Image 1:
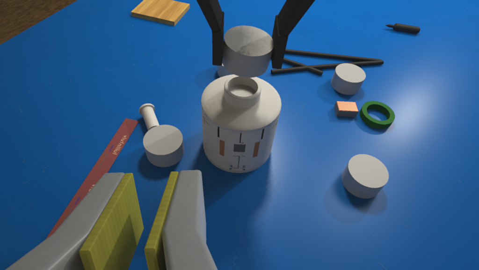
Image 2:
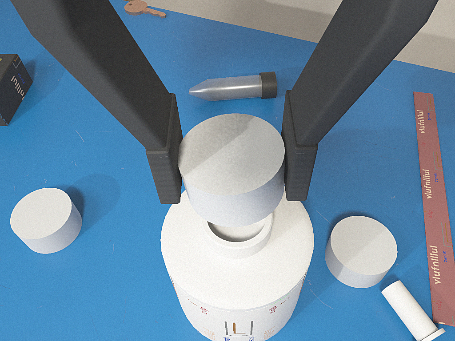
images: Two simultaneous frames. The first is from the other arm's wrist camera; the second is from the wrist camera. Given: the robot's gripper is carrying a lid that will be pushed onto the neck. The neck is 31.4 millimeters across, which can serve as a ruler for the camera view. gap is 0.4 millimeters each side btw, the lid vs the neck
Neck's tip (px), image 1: (242, 86)
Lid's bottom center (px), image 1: (245, 62)
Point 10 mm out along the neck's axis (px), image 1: (243, 76)
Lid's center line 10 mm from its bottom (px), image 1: (247, 51)
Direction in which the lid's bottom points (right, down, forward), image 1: [-0.14, 0.61, 0.78]
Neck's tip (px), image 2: (236, 215)
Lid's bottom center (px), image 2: (235, 185)
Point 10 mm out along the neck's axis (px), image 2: (236, 202)
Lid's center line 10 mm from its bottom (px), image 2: (233, 169)
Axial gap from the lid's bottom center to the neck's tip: 24 mm
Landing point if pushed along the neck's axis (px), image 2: (236, 217)
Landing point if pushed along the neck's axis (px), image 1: (242, 85)

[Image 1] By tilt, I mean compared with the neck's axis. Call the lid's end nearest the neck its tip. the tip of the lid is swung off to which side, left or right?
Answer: left

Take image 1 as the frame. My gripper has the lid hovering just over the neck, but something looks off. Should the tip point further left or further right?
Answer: Further right.

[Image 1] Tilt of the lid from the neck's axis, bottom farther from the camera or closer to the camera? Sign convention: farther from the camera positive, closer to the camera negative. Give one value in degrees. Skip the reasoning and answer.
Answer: 1.4

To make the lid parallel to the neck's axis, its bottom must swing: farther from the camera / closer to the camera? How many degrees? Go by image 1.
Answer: 1.4 degrees closer

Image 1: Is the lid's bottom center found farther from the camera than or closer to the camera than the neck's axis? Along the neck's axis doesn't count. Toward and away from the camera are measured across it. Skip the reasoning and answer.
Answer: Farther

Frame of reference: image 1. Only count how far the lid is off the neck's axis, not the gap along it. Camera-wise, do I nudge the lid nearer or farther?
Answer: nearer
